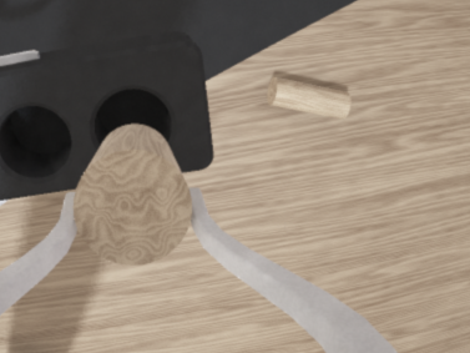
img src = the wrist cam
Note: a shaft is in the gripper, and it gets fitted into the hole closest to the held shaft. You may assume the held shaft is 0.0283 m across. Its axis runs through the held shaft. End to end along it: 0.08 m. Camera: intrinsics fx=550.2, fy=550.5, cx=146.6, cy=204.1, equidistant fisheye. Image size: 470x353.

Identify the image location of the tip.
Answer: [134, 161]

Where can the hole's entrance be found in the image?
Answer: [133, 127]

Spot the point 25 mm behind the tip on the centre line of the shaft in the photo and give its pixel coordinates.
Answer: [134, 171]

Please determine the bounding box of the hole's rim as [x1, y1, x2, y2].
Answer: [94, 89, 172, 164]

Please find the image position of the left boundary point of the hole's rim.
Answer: [94, 130]

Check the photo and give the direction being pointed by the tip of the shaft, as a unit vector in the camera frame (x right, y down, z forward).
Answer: [-0.02, -0.22, 0.98]

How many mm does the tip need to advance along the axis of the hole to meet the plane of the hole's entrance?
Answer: 25.1 mm

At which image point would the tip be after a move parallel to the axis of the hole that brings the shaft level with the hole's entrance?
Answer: [133, 141]

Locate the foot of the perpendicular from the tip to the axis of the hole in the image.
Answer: [134, 146]

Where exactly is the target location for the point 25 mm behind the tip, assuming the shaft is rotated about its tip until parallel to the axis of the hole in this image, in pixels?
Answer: [136, 186]

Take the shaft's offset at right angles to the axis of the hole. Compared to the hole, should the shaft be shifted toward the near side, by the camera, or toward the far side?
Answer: Toward the near side, 5.8 mm.

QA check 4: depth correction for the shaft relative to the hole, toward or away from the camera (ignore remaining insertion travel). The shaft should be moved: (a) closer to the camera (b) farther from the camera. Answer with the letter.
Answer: a

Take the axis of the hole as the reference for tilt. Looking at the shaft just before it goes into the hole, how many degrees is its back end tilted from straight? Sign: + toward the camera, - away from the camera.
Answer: +12°

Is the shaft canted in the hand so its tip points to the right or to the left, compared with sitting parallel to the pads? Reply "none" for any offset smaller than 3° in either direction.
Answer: none
